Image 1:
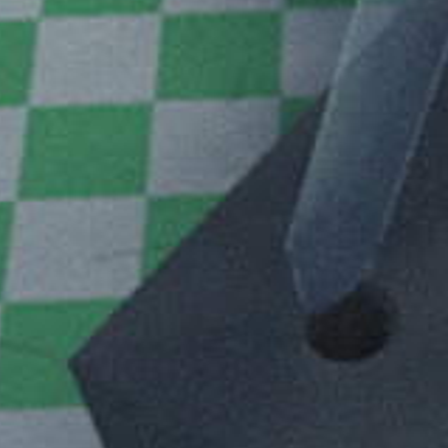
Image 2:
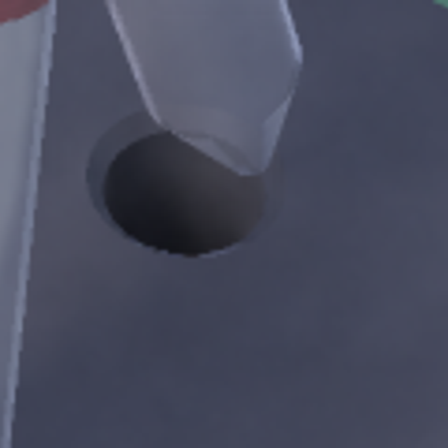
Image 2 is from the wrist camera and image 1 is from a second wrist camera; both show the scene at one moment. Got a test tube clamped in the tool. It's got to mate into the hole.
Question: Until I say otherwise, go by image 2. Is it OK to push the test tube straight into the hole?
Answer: No. Tilt the test tube's top 18.5° right and 8.5° to the far side, pivoting on its tip. Shift the test tube 3 mm left. Then guide it straight in.
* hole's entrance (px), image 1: (346, 321)
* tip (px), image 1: (312, 307)
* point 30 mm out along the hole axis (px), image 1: (305, 94)
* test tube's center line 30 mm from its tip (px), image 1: (388, 72)
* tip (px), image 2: (251, 160)
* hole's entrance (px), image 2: (186, 179)
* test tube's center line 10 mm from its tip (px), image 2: (210, 40)
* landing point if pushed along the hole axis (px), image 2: (247, 184)
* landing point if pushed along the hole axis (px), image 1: (314, 319)
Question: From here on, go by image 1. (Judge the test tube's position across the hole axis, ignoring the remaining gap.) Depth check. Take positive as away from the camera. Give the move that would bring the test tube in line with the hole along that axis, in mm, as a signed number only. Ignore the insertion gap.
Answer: -1
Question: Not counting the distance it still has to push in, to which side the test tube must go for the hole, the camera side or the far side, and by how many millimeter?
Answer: To the camera side, 1 mm.
